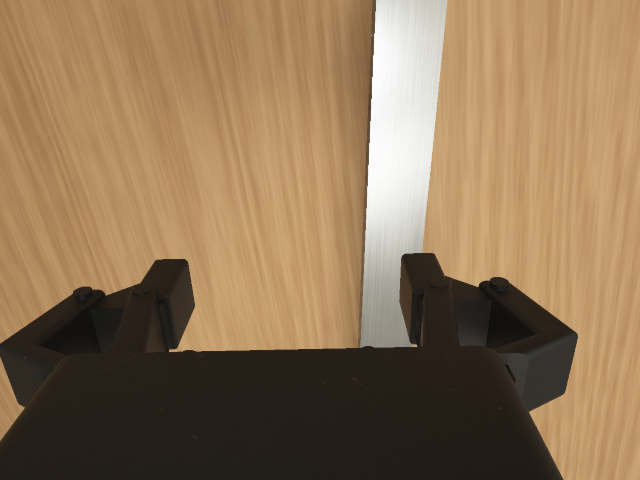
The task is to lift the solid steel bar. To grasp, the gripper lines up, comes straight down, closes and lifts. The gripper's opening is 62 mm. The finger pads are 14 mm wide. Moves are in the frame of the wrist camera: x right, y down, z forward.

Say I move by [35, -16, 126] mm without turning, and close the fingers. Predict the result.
It's held firmly, and lifts cleanly.

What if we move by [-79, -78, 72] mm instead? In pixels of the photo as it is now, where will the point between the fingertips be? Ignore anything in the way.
[126, 91]

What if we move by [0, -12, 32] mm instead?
[300, 241]

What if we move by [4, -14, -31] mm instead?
[307, 231]
